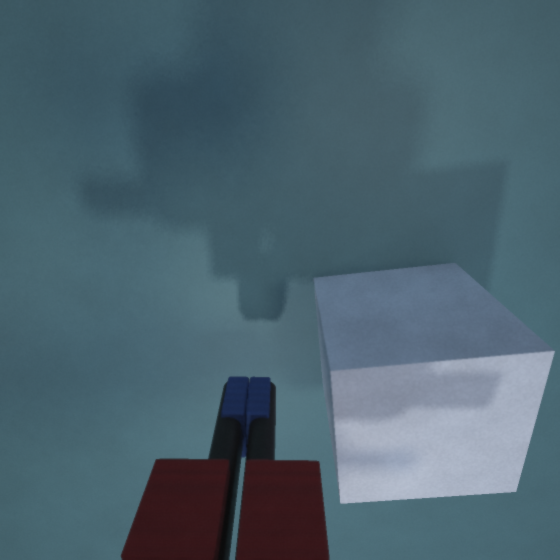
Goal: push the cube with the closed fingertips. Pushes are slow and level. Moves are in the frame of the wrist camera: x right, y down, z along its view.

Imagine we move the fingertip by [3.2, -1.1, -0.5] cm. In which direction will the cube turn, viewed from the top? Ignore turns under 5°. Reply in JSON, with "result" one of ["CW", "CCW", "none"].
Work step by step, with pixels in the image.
The push goes from [250, 397] to [345, 370].
In the image, it goes mostly right.
The center of mass is at [402, 372]. Projected to the push's height, it's at [408, 383].
The push's line passes above the center of mass.
Pushing right, above the center of mass, turns it clockwise.
Answer: {"result": "CW"}

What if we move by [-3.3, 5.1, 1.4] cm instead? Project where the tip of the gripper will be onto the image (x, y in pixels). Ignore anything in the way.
[166, 518]

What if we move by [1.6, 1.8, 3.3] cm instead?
[292, 413]
